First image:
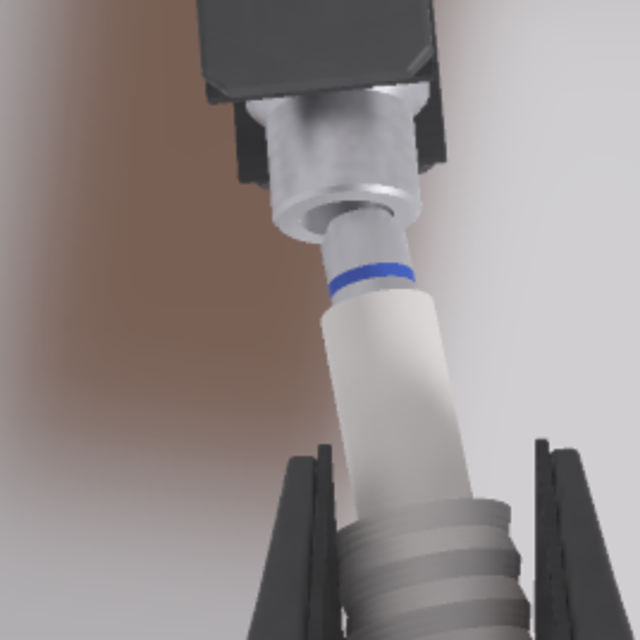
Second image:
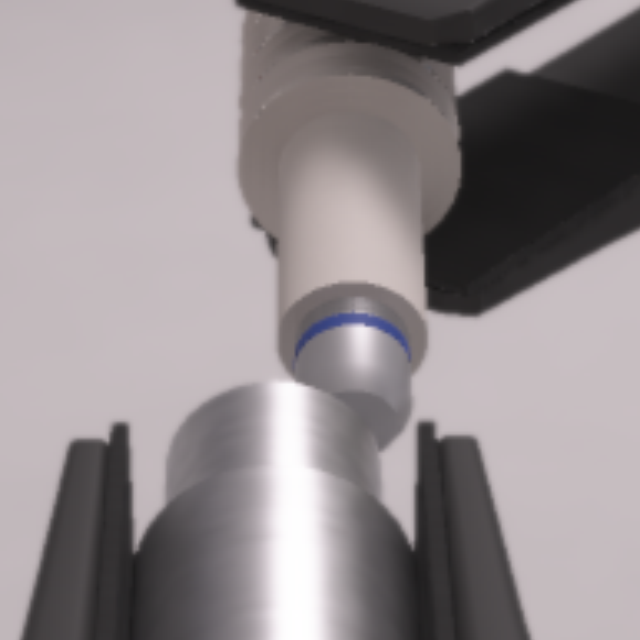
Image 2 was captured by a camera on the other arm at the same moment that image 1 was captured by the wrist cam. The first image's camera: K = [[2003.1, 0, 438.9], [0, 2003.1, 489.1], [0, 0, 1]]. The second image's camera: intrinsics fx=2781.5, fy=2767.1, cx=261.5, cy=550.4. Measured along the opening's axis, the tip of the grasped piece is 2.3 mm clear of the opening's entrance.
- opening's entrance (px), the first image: (347, 218)
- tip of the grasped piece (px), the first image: (359, 222)
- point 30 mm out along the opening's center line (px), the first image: (376, 580)
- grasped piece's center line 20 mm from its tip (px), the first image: (406, 463)
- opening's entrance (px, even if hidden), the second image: (273, 467)
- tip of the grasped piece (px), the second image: (353, 425)
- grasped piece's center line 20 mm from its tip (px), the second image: (349, 218)
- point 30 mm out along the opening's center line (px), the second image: (271, 203)
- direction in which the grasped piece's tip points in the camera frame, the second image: [-0.01, 0.68, -0.74]
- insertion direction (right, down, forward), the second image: [0.00, 0.60, -0.80]
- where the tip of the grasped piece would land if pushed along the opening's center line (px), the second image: (354, 448)
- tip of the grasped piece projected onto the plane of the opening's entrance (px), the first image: (357, 195)
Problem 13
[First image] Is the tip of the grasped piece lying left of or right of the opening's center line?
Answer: right
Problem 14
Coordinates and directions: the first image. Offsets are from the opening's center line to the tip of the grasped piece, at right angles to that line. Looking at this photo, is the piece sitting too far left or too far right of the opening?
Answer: It's sitting too far right.
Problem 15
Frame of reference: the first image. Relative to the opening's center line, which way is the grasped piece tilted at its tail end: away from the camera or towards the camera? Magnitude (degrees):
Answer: 1.3° towards
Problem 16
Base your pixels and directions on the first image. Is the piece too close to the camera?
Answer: Yes.
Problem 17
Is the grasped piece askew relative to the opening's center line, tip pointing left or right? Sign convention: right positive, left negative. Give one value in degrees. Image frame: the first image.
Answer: -5.8
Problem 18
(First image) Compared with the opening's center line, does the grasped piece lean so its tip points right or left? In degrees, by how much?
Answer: 5.8° left
